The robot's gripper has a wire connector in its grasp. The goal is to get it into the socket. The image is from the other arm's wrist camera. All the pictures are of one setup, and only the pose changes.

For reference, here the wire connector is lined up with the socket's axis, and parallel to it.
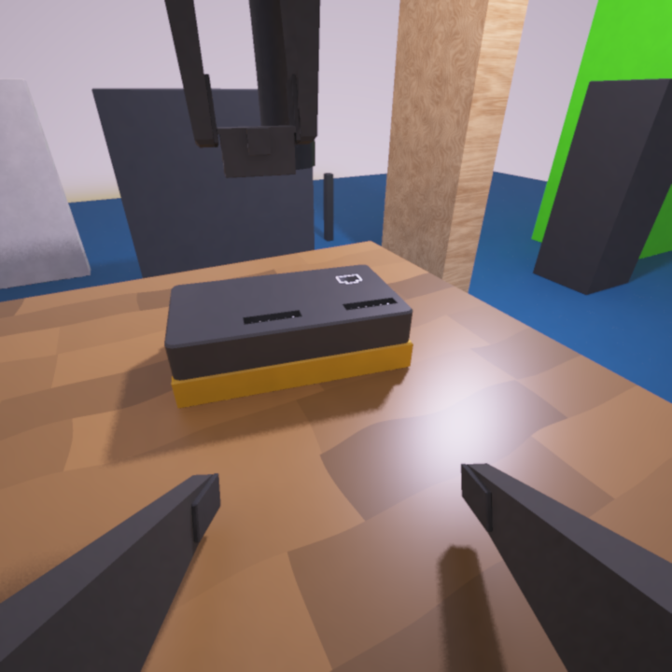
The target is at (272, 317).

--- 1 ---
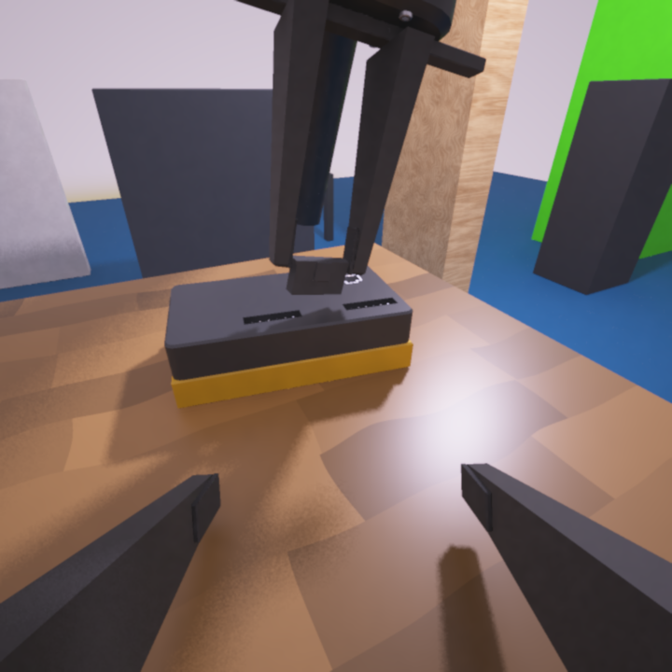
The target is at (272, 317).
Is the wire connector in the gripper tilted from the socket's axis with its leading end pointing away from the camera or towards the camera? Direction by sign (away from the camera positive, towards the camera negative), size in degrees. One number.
-3

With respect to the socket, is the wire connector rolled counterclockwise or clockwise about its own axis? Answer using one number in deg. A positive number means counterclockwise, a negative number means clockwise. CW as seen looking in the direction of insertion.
12

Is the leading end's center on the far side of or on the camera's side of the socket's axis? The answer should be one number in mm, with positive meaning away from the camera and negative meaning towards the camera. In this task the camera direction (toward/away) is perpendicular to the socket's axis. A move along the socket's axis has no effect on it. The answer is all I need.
6.0

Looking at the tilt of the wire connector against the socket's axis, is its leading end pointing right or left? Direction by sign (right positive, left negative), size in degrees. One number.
-13

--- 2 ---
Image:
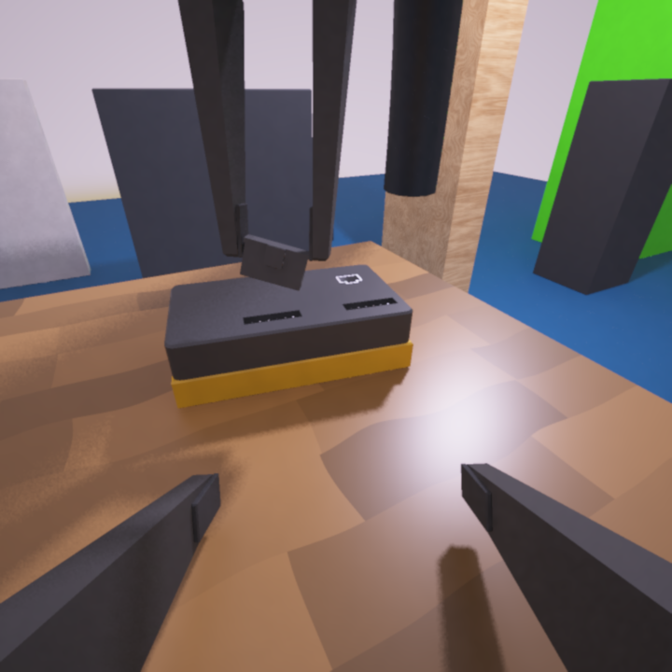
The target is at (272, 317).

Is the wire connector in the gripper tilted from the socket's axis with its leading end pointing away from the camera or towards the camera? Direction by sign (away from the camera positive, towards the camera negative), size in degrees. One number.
-3

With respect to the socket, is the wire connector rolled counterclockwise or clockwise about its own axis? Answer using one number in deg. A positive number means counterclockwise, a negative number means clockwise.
-22

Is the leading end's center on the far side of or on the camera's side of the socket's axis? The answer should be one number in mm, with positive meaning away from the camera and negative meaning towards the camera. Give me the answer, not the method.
-2.5

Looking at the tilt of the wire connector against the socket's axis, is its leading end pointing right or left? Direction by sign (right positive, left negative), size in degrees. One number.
-15

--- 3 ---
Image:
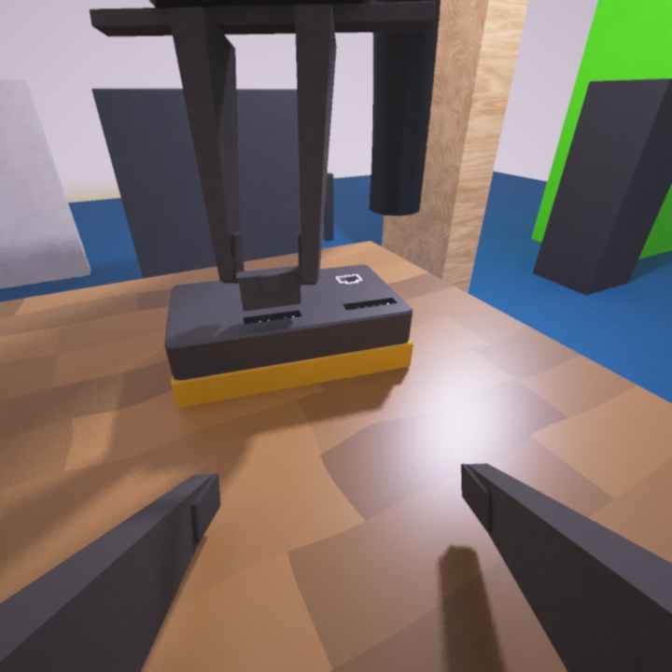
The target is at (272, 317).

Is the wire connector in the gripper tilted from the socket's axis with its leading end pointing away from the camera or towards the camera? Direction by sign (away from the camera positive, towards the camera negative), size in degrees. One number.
0

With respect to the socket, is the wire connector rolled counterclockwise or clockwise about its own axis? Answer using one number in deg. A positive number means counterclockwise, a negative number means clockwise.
0

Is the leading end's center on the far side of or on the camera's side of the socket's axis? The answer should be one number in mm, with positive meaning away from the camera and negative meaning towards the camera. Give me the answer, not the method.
0.0

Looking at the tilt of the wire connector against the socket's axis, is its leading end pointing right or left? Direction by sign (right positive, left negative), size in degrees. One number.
0
